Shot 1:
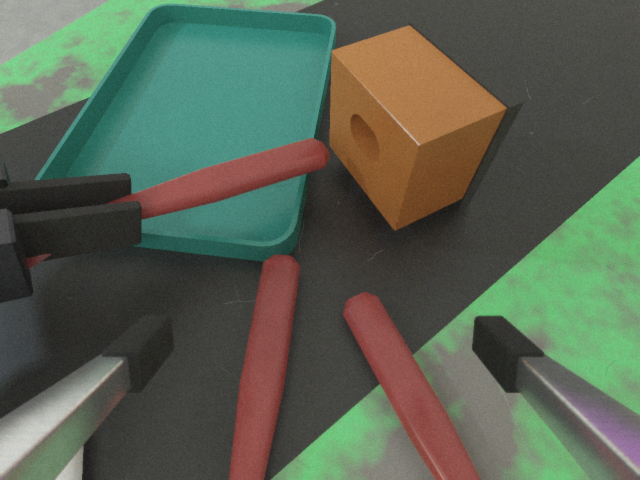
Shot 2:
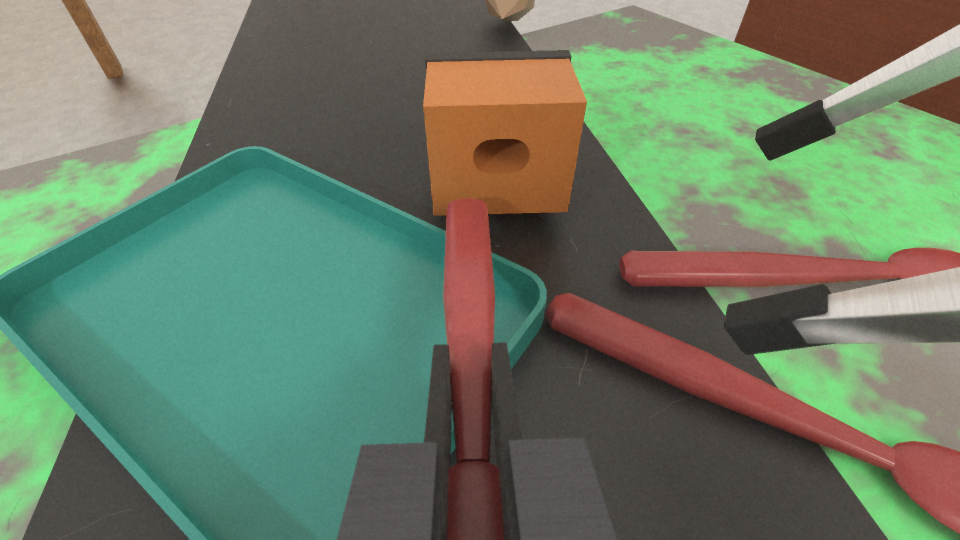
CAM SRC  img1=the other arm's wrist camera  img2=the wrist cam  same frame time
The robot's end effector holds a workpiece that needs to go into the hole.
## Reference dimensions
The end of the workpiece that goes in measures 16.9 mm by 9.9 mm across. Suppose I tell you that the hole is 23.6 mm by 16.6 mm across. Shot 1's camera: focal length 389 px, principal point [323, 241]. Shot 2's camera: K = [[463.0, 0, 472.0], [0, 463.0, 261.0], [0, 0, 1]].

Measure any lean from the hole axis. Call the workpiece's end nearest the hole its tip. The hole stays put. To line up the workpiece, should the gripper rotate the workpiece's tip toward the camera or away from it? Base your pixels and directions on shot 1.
Rotate the tip 5° toward the camera.

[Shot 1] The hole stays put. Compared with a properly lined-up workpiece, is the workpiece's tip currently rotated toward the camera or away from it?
The tip is rotated 5° away from the camera.

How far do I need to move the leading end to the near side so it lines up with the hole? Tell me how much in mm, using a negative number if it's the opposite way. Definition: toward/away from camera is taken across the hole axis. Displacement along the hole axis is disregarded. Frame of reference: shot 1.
21.2

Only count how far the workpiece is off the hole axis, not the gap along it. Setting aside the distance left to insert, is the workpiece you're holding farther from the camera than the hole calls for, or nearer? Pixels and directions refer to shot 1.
Farther

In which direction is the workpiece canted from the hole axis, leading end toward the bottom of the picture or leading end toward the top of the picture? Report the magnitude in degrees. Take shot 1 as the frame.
down, 4 deg

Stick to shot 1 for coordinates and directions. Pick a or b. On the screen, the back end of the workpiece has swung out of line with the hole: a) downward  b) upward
b

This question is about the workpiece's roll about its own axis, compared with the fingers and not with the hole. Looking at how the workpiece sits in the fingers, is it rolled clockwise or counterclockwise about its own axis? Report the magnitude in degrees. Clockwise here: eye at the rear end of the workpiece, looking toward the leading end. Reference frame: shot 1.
0 deg
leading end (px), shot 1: [324, 150]
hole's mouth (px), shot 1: [364, 138]
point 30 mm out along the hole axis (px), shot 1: [302, 162]
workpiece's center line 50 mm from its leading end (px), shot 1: [222, 181]
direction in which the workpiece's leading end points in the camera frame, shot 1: [0.87, -0.34, 0.35]
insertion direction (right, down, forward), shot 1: [0.88, -0.41, 0.25]
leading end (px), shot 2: [466, 204]
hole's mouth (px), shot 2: [501, 156]
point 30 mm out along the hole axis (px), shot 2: [507, 202]
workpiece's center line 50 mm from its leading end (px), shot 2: [468, 284]
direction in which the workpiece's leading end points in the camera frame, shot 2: [-0.02, -0.63, 0.78]
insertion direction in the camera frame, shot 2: [-0.03, -0.72, 0.70]
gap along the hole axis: 11.5 mm
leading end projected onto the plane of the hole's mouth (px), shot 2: [466, 187]
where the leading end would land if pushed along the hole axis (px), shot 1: [345, 142]

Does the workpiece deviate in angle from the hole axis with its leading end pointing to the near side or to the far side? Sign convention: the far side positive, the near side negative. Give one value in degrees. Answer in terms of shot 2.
7

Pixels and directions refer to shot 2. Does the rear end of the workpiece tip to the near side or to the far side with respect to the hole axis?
near side
